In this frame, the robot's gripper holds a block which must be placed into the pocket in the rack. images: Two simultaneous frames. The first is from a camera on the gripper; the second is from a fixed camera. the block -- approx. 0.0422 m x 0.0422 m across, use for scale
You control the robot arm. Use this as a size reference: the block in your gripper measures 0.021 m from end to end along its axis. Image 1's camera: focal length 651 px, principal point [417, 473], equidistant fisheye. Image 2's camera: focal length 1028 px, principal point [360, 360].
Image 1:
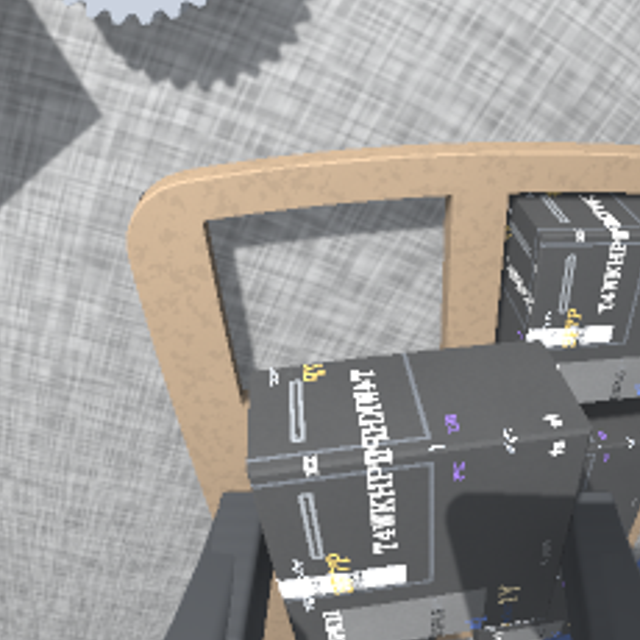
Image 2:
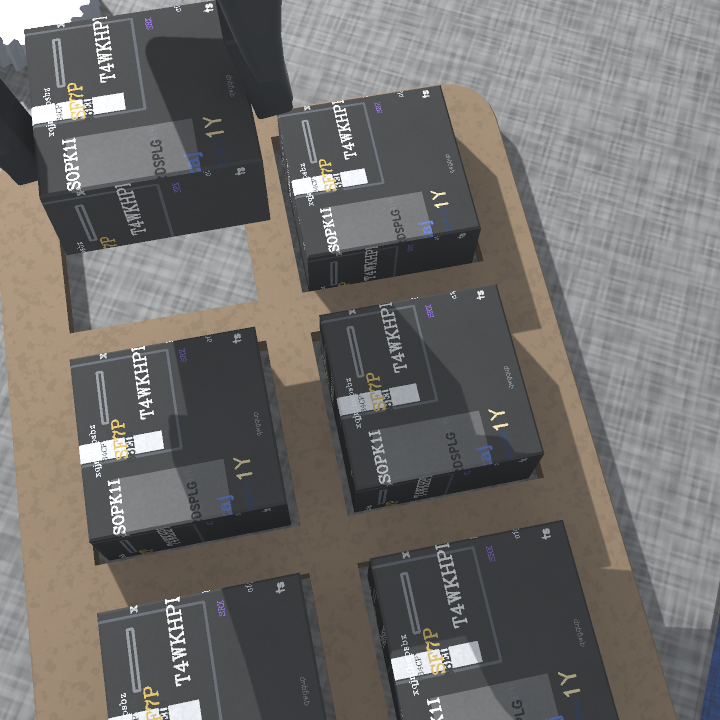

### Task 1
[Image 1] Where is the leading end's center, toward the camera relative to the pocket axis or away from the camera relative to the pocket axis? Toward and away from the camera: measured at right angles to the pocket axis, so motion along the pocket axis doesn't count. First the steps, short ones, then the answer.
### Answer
Image 1: leading end at [402, 459], pocket at [336, 308]
Image 2: leading end at [157, 157], pocket at [152, 234]
Let g be the gap along the axis, d the offset away from image 1's camera, and s the offset to the right in image 1
s ≈ 6.6 mm
In image 1 it looks 25.7 mm out along the axis: 0.55 g + 0.84 d - 0.04 s = 25.7
In image 2 it looks 15.4 mm out along the axis: 0.51 g - 0.86 d - 0.05 s = 15.4
Solving: g = 39.4 mm, d = 5.1 mm
Answer: away

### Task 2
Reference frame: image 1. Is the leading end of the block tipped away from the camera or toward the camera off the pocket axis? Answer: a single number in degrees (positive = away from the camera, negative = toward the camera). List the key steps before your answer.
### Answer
Leading end at [402, 459]
20 mm back along its center line: [425, 555]
If it were straight, that would be at [425, 560]
The difference has a component of 5.0 px toward the camera
At about 3.9 px/mm, that's 5.0 / 3.9 = 1.3 mm
Its rear end leans asin(1.3 / 20) = 4° that way, so its leading end points away from the camera
Answer: 4

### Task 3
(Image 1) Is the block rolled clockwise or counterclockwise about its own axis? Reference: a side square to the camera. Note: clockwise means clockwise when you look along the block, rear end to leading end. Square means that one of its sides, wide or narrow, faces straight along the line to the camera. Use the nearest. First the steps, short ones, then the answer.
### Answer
Across its leading end, its midline runs from [276, 476] to [523, 444]
Square to the camera, that would run from [280, 488] to [524, 431]
So it's rolled about 8° clockwise
Answer: clockwise

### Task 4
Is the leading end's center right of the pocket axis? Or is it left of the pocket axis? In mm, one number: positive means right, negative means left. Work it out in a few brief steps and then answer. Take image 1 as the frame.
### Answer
Leading end at [402, 459], pocket at [336, 308]
Gap along the axis ≈ 39.6 mm
Pushed straight in, it lands at [371, 322]
Its miss has a component of 32.2 px right
Scale that way ≈ 4.91 px/mm
Offset = 32.2 / 4.91 = 6.6 mm
Answer: 6.6
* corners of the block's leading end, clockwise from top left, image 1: [254, 372], [536, 340], [512, 525], [295, 556]
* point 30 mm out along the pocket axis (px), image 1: [351, 406]
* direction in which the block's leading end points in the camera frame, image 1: [-0.18, -0.69, 0.70]
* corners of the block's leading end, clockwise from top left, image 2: [53, 98], [237, 69], [267, 219], [69, 254]
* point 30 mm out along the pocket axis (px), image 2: [130, 169]
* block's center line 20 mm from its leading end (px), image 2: [140, 95]
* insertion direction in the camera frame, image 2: [-0.02, 0.37, 0.93]
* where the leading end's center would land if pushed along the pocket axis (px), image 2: [183, 245]
